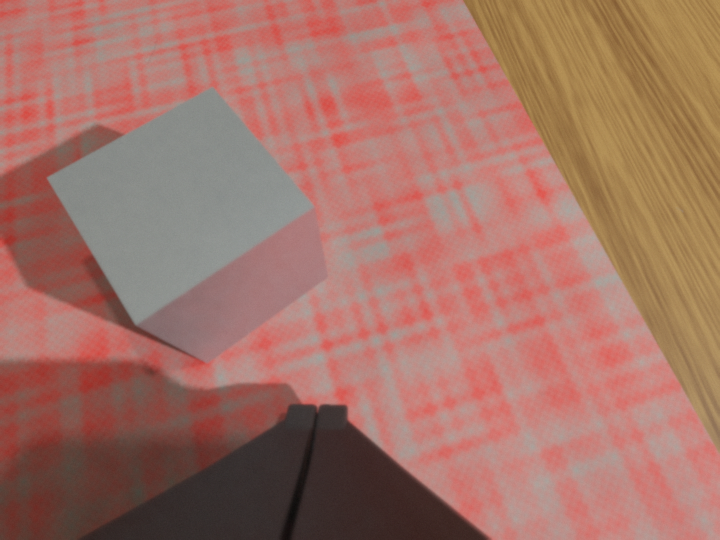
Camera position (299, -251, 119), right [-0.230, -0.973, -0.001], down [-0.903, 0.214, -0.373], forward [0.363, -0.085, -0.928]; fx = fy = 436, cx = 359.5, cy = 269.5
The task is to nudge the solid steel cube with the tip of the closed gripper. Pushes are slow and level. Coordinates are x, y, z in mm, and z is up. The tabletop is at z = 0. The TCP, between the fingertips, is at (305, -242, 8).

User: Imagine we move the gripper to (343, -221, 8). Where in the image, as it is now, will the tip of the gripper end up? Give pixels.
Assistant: (212, 300)

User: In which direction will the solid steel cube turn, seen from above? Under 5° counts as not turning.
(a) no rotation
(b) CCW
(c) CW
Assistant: c

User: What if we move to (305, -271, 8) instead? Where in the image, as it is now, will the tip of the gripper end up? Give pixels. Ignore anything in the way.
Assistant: (432, 398)

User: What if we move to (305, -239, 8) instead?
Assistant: (305, 430)
